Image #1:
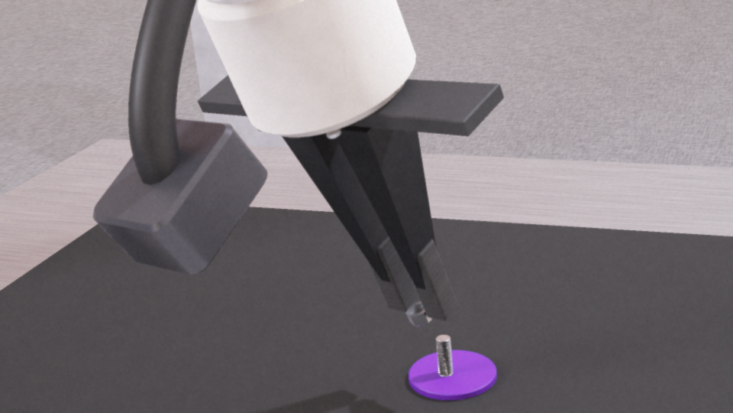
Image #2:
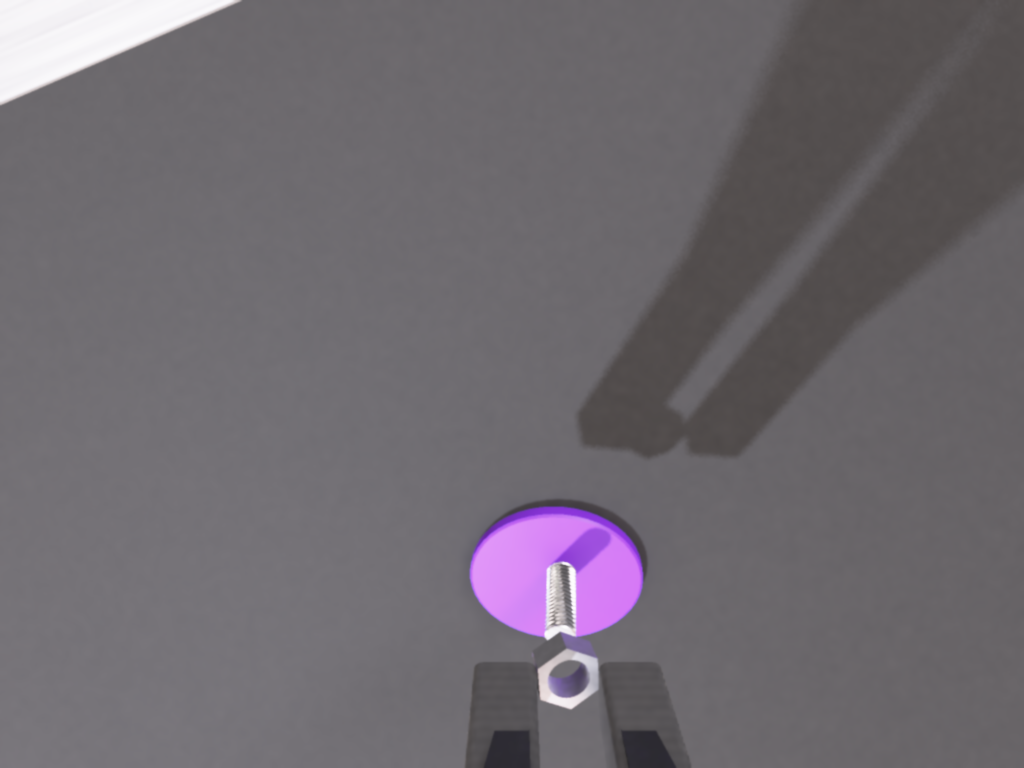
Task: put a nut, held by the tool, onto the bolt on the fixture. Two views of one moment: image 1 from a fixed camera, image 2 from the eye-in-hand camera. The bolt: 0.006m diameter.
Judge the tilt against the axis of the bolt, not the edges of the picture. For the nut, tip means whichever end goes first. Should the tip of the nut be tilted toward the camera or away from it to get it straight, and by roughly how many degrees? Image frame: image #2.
Toward the camera, 17°

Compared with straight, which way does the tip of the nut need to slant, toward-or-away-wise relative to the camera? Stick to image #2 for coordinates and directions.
Toward the camera

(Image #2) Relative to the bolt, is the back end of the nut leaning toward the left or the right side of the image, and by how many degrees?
Toward the right side, 13 degrees

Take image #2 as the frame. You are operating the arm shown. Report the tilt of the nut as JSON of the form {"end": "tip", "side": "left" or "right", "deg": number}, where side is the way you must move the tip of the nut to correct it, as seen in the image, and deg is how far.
{"end": "tip", "side": "right", "deg": 13}

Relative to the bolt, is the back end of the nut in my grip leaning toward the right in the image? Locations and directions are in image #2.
Yes

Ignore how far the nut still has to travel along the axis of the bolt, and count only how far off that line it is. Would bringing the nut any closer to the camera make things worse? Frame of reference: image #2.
Yes
